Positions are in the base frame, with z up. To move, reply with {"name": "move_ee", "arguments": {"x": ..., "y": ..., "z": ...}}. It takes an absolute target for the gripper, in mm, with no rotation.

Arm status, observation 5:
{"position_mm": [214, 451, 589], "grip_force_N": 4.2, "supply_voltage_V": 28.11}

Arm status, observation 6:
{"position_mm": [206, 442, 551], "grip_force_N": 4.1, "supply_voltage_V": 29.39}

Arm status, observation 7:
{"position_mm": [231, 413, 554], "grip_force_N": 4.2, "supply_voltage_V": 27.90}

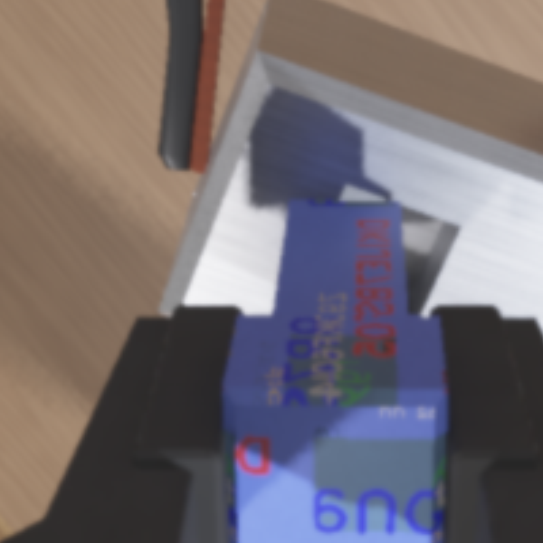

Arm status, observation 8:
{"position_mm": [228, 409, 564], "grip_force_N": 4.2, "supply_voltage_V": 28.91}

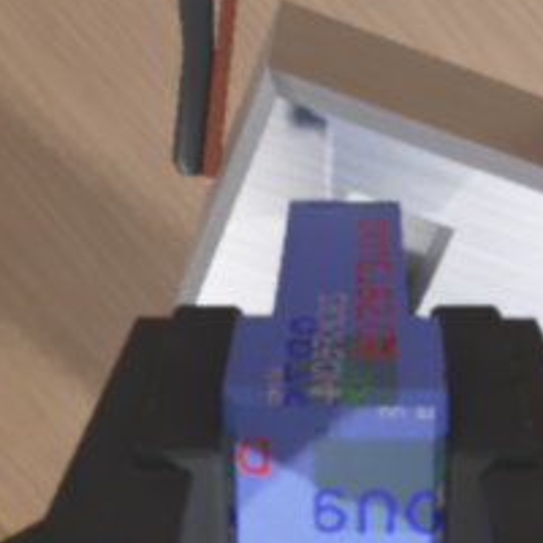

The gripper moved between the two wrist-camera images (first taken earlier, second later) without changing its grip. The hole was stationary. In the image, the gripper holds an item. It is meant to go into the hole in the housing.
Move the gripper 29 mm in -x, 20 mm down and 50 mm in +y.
{"name": "move_ee", "arguments": {"x": 199, "y": 459, "z": 544}}

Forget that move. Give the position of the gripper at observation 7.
[231, 413, 554]
